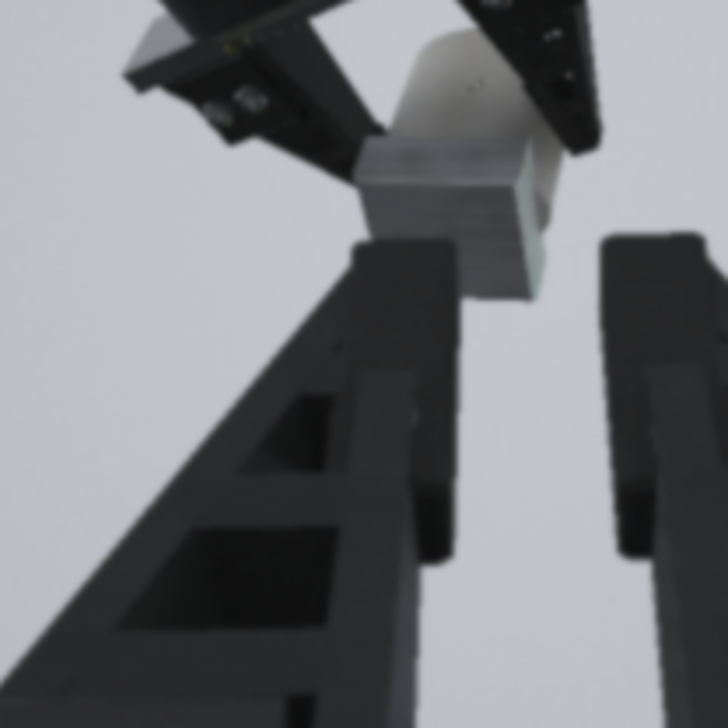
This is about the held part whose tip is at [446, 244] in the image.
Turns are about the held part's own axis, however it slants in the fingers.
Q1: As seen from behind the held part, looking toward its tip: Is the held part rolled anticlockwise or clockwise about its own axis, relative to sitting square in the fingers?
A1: anticlockwise
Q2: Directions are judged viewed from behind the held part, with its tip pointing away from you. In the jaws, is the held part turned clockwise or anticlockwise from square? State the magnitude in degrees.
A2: anticlockwise, 25°
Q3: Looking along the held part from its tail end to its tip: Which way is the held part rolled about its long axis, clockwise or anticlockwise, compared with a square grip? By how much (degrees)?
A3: anticlockwise, 25°
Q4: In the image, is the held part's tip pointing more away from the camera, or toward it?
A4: toward
